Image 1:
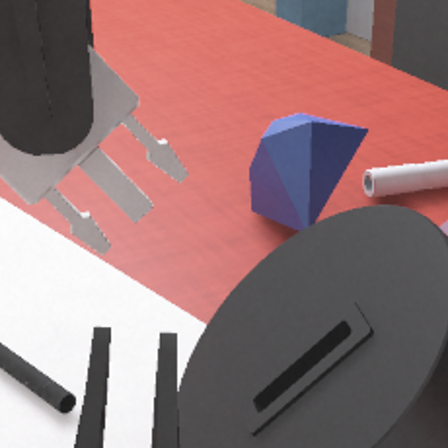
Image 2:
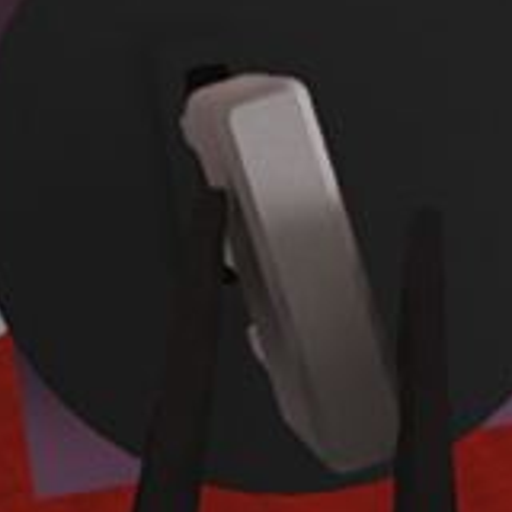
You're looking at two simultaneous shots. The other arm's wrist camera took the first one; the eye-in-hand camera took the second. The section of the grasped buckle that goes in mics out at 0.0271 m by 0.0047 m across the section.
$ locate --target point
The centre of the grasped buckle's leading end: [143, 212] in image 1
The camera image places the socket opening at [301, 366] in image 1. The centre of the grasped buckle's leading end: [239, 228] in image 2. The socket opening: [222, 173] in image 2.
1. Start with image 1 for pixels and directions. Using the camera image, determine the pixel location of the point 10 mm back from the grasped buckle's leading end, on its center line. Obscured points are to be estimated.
[110, 179]
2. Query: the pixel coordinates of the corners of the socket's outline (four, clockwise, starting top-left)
[252, 399], [344, 318], [353, 332], [258, 414]
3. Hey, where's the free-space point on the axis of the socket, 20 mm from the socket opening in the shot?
[240, 316]
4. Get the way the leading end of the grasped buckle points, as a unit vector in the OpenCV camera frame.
[0.69, 0.69, 0.20]
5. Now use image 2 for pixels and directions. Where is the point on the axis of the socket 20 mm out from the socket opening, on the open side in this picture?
[224, 178]
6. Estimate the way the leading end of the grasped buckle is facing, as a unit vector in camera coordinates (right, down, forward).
[-0.13, 0.04, 0.99]
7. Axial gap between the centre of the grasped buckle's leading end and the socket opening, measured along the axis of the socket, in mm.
53.3 mm
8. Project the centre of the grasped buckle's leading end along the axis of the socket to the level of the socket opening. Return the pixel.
[231, 203]
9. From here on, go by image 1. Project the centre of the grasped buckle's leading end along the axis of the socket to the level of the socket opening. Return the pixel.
[314, 354]
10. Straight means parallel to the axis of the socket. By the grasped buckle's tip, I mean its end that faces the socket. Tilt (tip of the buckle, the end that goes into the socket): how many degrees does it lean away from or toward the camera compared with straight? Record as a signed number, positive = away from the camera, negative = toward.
-7°
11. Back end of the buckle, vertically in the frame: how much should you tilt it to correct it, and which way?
6°, down
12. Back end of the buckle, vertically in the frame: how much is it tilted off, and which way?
6°, up
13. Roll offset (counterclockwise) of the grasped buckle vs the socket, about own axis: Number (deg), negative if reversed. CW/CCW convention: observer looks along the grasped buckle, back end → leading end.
9
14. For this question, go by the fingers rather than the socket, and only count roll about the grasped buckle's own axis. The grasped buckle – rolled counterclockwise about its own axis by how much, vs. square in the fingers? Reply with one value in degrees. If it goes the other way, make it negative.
22
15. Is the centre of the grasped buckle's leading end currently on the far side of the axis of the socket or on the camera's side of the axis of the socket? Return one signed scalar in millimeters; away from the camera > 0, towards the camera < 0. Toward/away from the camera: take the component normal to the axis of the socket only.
-0.6
